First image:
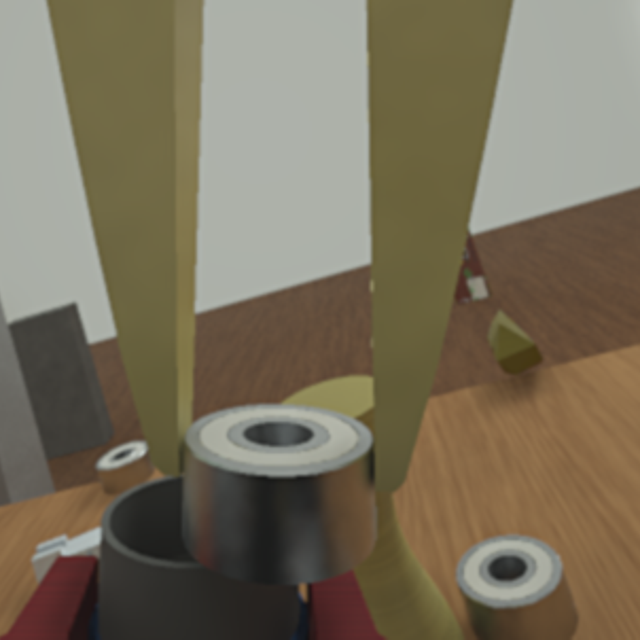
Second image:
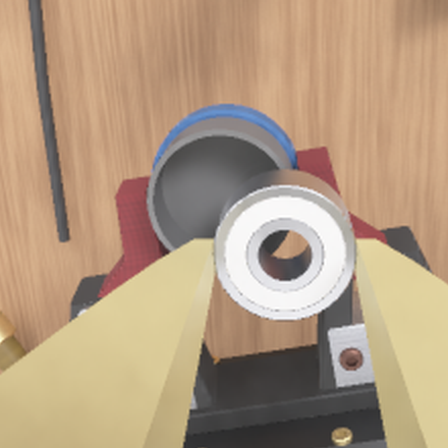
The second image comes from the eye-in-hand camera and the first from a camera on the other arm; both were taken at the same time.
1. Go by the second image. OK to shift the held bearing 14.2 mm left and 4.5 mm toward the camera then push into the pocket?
Yes. It's already straight, so go ahead.
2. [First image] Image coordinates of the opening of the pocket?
(201, 512)
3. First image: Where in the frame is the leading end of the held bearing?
(278, 528)
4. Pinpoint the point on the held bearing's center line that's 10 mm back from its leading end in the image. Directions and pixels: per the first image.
(278, 457)
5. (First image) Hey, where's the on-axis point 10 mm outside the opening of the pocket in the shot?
(201, 447)
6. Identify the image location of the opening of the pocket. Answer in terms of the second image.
(221, 203)
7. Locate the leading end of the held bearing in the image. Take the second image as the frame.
(285, 234)
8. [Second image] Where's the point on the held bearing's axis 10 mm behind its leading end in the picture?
(285, 250)
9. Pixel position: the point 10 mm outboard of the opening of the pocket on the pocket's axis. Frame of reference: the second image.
(217, 216)
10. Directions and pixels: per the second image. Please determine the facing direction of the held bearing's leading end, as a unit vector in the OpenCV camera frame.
[0.00, -0.35, 0.94]
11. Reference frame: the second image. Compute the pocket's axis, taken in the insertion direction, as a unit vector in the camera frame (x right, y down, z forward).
[0.00, -0.35, 0.94]
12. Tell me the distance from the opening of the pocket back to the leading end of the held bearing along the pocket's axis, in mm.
1.7 mm
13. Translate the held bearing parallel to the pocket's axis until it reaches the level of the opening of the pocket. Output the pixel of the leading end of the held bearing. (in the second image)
(285, 231)
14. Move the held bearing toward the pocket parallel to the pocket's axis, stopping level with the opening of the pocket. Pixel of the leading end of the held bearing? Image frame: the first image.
(278, 540)
